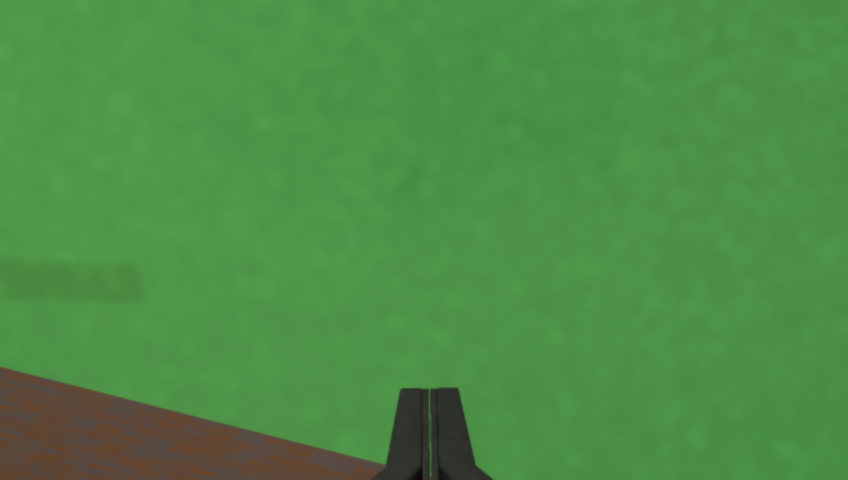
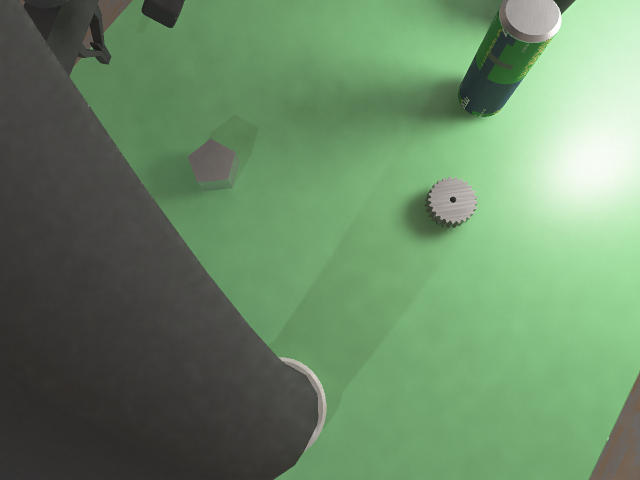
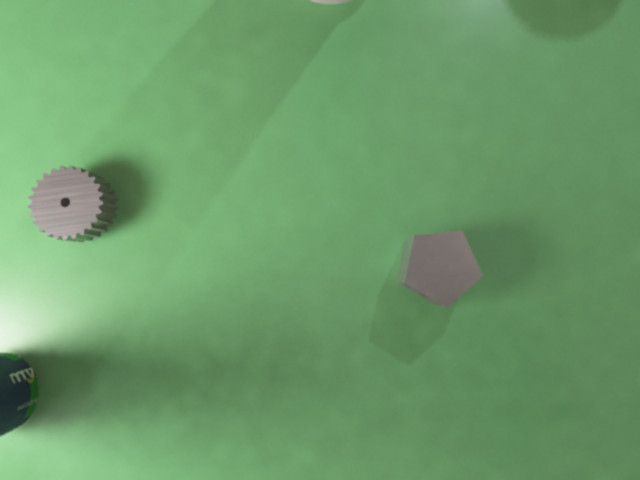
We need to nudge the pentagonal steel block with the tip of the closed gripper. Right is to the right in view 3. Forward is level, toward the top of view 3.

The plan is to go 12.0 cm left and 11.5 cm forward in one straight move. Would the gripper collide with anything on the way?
No.
